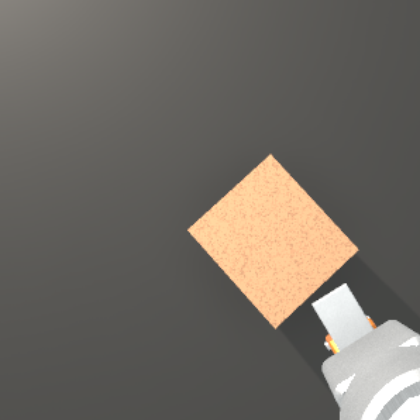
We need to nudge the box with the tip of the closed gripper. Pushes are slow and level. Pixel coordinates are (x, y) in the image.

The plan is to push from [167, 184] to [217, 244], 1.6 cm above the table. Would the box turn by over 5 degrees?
Yes
